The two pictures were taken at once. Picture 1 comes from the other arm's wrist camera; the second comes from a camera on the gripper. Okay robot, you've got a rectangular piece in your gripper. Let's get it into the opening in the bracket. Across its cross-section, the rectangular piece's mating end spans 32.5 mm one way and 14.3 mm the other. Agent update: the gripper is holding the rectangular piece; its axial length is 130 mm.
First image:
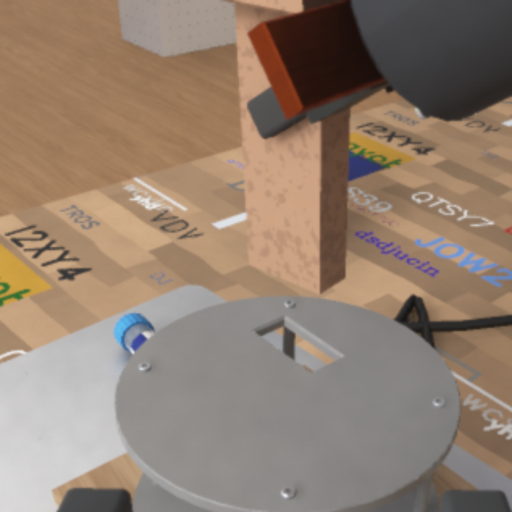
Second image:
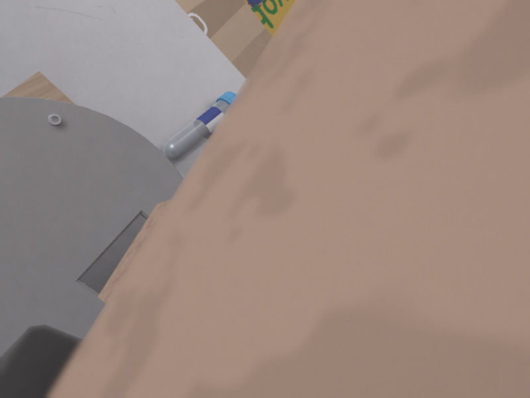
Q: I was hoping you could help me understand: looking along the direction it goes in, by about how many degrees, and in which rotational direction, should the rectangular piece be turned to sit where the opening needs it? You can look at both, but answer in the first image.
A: 9° clockwise

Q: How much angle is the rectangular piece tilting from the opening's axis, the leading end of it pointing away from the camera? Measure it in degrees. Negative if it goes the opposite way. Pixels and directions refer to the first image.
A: -1

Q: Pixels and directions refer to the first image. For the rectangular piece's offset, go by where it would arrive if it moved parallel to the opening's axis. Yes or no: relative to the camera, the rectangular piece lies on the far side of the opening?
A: Yes

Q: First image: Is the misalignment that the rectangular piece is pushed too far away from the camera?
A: Yes

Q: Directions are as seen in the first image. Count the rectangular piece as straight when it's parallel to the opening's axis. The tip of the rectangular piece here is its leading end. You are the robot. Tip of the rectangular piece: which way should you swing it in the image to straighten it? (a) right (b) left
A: b

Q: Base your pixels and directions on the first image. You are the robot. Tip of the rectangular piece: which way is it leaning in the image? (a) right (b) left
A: a
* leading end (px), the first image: (296, 271)
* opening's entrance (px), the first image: (297, 342)
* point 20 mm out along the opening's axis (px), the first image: (298, 297)
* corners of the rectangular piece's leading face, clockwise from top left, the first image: (248, 264), (275, 250), (345, 278), (319, 294)
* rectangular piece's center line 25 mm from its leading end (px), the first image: (295, 205)
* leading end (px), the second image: (148, 258)
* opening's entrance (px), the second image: (127, 256)
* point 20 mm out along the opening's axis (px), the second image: (138, 260)
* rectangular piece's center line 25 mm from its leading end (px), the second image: (174, 261)
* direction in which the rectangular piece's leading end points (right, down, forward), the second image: [-0.55, 0.12, 0.83]
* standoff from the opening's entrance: 29.9 mm
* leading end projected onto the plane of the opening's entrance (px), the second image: (129, 253)
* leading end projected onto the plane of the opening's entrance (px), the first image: (294, 340)
